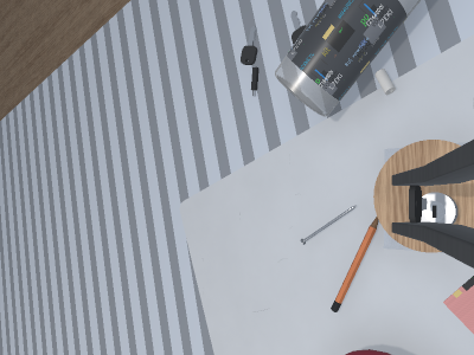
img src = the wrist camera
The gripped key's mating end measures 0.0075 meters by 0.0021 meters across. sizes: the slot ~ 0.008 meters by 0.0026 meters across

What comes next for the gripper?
Move the gripped key 3.4 mm to the right and 4.7 mm toward the bottom of the picture. Then guide it straight in.
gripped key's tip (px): (425, 203)
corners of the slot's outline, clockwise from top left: (432, 205), (436, 205), (436, 217), (432, 217)
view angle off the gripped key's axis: 9°
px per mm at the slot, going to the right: 1.6
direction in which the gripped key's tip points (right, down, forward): [0.47, 0.00, 0.88]
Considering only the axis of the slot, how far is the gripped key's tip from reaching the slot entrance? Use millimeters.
Unclear from nearly end-on: probably 0 to 17 mm. A look from the side would help.
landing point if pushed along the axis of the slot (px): (429, 204)
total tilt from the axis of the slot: 2°
